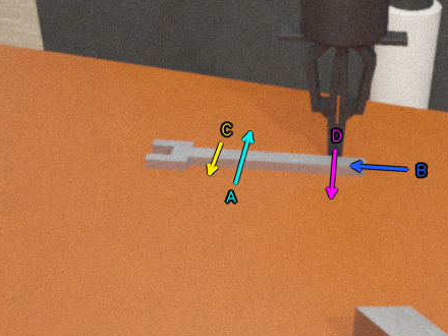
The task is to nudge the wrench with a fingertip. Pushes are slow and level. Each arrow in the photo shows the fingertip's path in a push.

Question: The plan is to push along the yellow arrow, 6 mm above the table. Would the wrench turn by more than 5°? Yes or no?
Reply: Yes
